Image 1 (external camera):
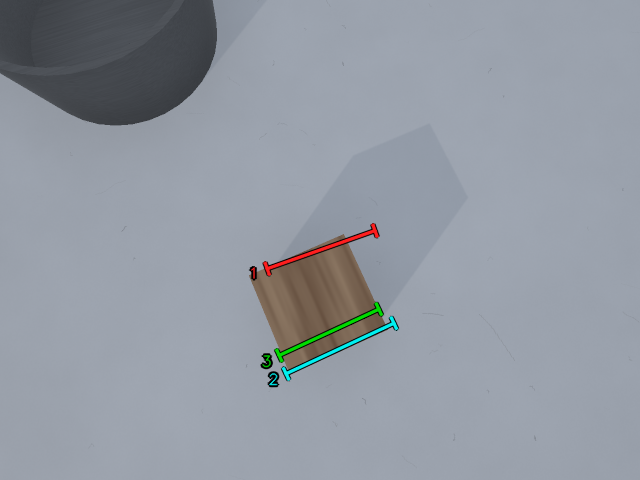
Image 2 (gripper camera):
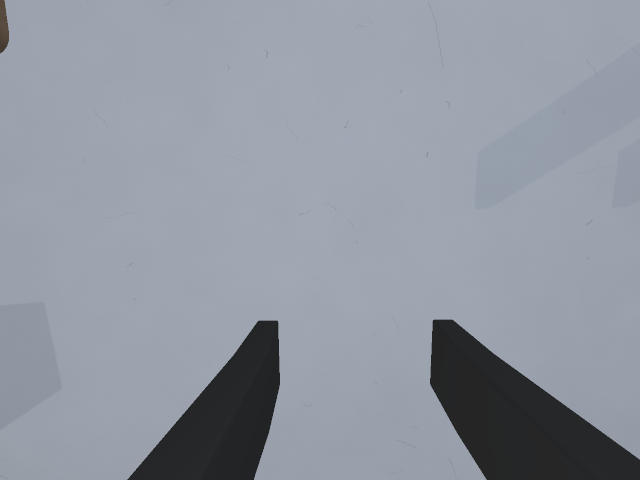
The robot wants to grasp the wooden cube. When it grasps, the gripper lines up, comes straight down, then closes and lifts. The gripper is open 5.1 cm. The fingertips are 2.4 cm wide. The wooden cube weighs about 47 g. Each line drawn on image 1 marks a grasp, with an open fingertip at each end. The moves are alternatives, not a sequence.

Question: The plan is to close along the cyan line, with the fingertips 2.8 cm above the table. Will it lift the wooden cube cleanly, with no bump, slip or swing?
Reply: Yes.

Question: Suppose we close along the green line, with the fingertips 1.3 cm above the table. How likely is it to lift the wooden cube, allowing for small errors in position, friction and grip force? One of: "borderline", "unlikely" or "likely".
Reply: likely
